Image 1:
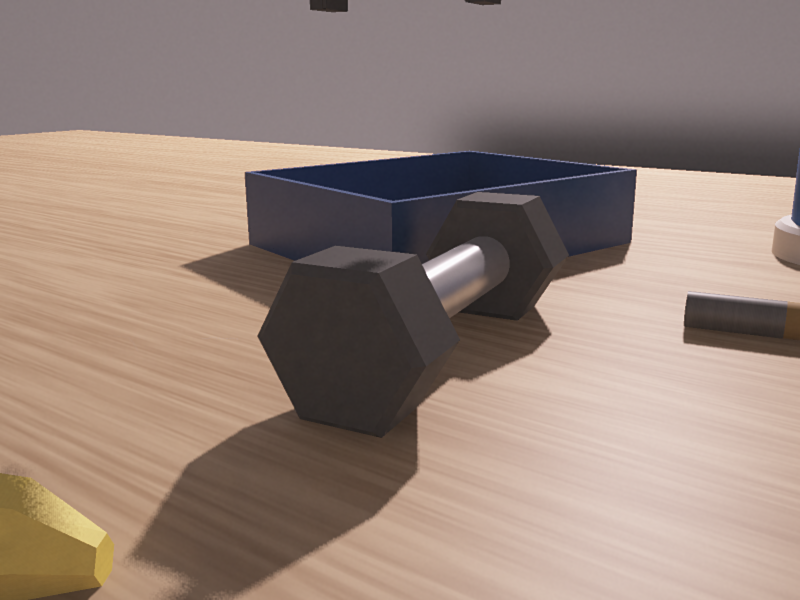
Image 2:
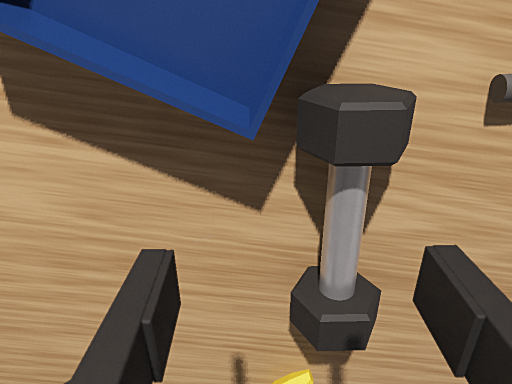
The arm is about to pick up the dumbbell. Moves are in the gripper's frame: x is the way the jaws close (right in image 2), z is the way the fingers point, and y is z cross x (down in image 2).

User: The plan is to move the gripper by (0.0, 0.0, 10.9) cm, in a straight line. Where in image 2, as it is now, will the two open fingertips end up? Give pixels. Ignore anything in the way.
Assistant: (213, 147) and (336, 146)

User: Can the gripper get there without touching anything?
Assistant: No

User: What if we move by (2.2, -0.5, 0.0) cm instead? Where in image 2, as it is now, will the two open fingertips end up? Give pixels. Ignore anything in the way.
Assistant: (257, 262) and (501, 259)

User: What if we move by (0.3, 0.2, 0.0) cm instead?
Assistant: (190, 282) and (427, 279)
